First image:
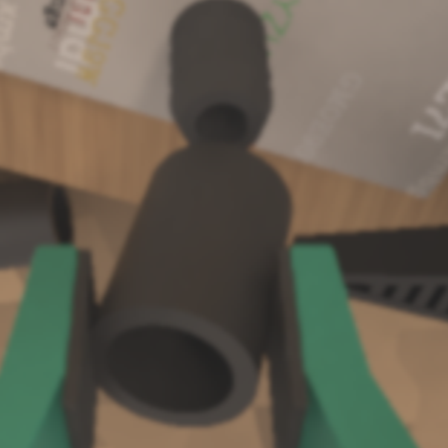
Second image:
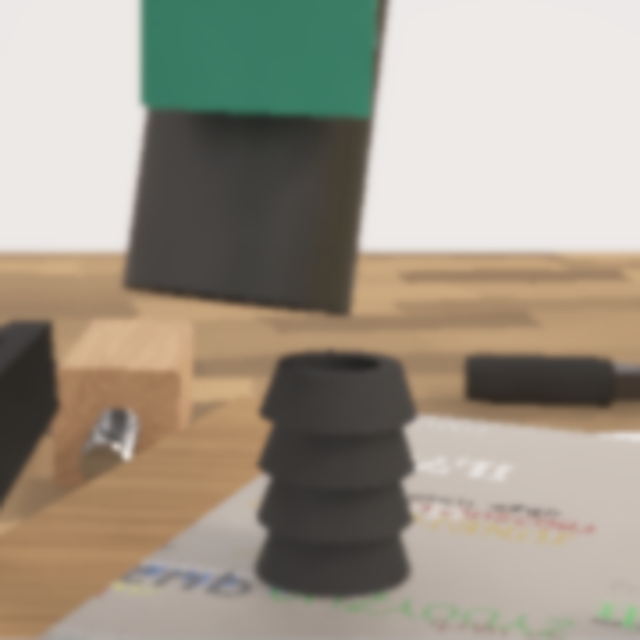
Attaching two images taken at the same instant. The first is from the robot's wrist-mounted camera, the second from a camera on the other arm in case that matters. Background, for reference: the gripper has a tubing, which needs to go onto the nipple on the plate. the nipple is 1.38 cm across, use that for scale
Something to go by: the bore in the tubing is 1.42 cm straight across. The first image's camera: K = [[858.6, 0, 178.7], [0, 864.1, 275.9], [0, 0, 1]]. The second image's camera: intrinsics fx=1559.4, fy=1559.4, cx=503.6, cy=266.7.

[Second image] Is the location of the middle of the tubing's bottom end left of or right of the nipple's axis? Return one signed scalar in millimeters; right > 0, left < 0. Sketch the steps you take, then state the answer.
Leading end at (237, 303), nipple at (340, 362)
Gap along the axis ≈ 5.0 mm
Pushed straight on, it lands at (235, 360)
Its miss has a component of 104.6 px left
Scale that way ≈ 11.83 px/mm
Offset = 104.6 / 11.83 = 8.8 mm
Final answer: -8.8
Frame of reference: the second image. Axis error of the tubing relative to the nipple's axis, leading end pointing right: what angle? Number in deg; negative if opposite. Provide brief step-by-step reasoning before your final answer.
Leading end at (237, 303)
10 mm back along its center line: (252, 186)
If it were straight, that would be at (240, 185)
The difference has a component of 11.4 px right
At about 12.04 px/mm, that's 11.4 / 12.04 = 0.9 mm
Its rear end leans asin(0.9 / 10) = 5° that way, so its leading end points left
Final answer: -5
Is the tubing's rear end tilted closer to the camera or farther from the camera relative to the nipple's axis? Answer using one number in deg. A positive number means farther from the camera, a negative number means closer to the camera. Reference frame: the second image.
+13
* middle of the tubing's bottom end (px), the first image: (220, 202)
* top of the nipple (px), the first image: (222, 125)
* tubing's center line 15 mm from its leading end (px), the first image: (196, 280)
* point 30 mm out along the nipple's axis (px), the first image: (231, 311)
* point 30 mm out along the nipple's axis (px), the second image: (353, 8)
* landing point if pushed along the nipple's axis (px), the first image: (218, 176)
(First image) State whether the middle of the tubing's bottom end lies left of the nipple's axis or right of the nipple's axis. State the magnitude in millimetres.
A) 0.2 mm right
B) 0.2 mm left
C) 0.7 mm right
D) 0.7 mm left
D
